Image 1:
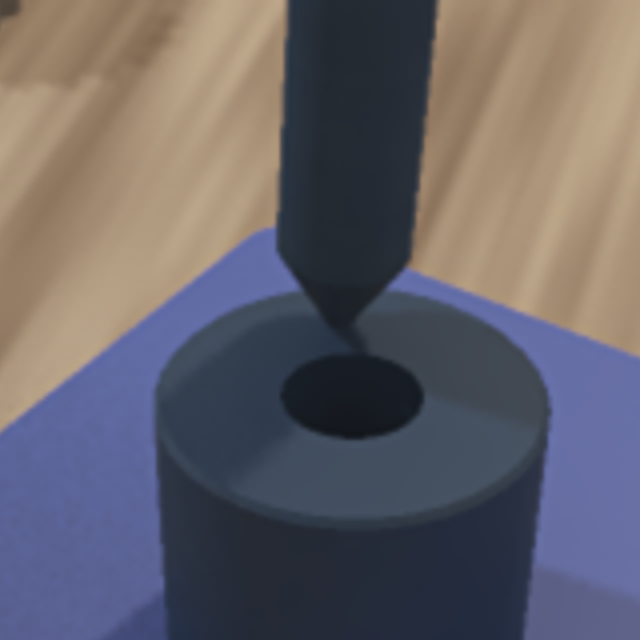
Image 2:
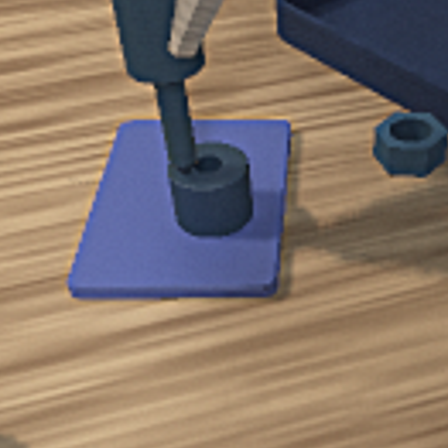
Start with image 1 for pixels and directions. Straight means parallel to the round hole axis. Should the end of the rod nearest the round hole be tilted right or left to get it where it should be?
right
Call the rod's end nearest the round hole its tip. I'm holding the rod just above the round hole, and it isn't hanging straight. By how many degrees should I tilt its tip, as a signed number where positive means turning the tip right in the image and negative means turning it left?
3°
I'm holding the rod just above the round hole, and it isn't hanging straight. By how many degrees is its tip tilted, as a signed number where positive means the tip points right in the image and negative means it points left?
-3°
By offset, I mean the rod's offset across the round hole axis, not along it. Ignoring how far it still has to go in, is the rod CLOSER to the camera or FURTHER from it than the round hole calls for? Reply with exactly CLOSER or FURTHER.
FURTHER
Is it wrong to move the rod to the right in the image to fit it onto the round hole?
No
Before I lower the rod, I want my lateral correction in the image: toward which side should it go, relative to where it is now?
The right.
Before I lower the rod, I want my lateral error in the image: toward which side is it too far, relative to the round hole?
The left.
